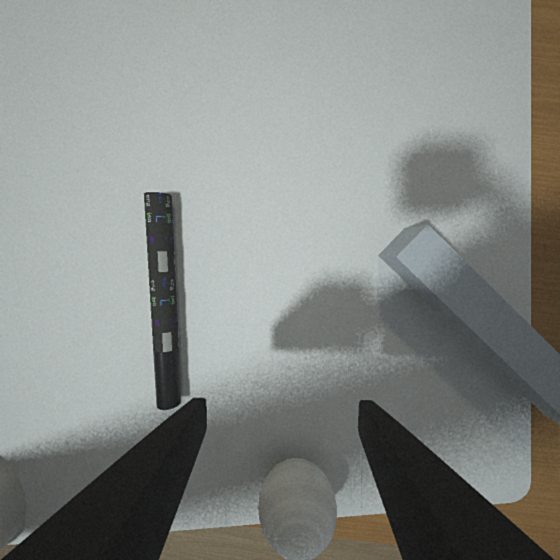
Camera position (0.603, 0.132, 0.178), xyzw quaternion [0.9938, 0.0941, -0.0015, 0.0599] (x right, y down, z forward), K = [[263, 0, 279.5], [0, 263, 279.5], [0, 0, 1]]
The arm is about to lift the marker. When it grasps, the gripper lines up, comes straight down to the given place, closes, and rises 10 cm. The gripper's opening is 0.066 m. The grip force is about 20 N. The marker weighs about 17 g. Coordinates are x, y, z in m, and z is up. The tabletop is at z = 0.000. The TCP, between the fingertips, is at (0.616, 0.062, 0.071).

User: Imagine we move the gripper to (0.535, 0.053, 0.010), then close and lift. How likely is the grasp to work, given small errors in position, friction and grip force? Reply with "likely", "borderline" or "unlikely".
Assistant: borderline
